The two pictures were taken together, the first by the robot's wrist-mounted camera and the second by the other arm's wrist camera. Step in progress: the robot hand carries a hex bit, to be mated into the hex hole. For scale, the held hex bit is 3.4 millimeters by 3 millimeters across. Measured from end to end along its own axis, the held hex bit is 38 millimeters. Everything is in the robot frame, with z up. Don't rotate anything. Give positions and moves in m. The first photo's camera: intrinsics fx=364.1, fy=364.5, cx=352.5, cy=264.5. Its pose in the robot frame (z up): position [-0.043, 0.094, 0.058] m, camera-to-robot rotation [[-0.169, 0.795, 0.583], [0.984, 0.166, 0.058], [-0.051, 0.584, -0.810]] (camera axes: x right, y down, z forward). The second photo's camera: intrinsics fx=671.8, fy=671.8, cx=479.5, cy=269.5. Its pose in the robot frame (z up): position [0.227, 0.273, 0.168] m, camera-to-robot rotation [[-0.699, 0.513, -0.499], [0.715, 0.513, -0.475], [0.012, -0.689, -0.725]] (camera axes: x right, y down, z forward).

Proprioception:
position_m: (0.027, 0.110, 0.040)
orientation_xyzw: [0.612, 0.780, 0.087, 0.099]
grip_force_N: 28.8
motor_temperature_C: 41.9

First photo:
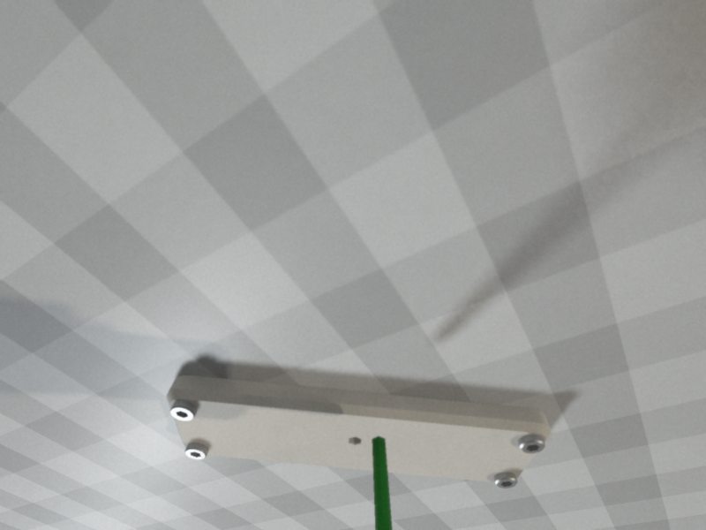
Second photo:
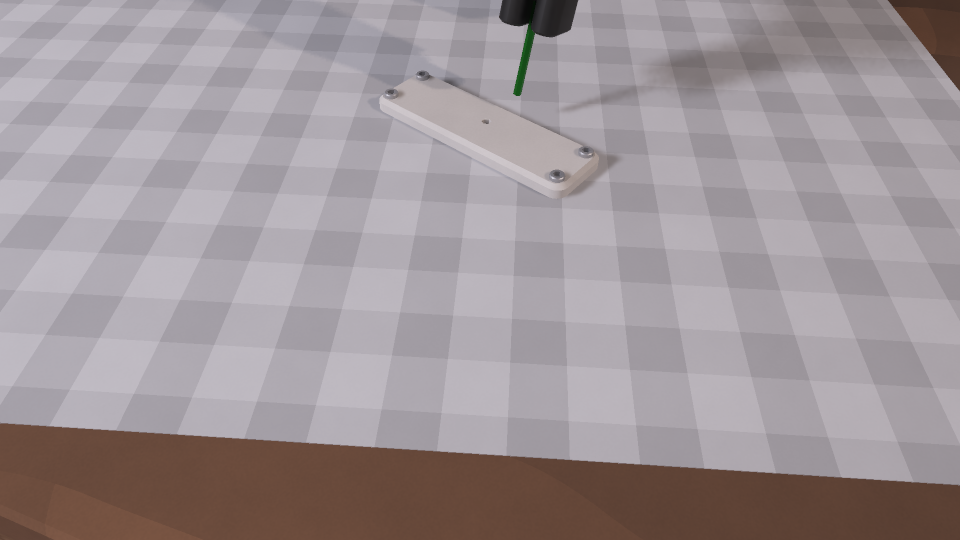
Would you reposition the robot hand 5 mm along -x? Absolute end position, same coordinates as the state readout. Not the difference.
(0.022, 0.110, 0.040)
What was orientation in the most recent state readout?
[0.612, 0.780, 0.087, 0.099]
